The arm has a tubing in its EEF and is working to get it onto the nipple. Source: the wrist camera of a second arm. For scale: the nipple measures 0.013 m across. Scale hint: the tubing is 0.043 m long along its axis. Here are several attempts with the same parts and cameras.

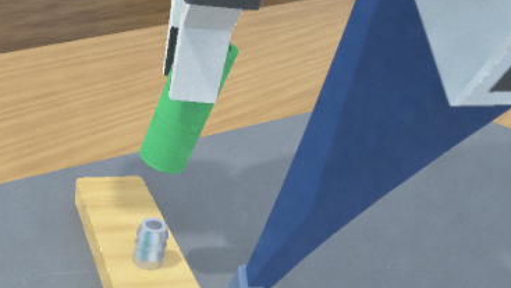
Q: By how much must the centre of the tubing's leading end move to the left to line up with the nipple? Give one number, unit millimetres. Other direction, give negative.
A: -1.6

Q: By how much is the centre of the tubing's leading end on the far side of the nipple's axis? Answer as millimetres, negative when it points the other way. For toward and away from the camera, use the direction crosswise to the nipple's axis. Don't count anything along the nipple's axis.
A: 8.2
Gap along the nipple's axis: 23.3 mm

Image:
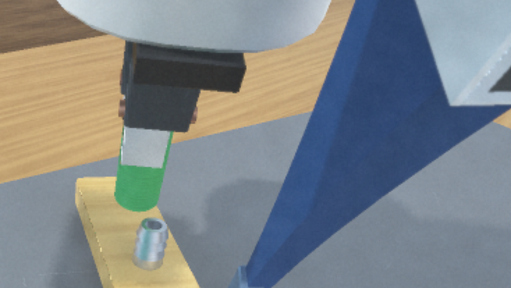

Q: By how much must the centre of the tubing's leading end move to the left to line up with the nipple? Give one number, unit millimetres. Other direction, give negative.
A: -8.7

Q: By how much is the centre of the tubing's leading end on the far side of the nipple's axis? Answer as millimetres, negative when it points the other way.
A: 11.9
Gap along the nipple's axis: 4.1 mm

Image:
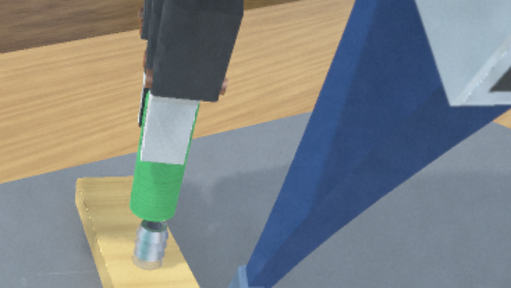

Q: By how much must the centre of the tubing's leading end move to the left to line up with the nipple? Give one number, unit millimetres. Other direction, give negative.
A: -1.9

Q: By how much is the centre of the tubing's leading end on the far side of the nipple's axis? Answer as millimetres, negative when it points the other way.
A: 3.7
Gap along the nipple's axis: 4.9 mm

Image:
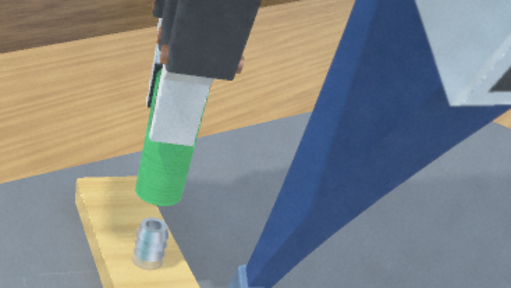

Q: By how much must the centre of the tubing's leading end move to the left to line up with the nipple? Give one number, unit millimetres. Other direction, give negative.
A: -0.7

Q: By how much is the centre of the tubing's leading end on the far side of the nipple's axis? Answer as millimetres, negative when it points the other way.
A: 5.1
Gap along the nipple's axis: 11.0 mm
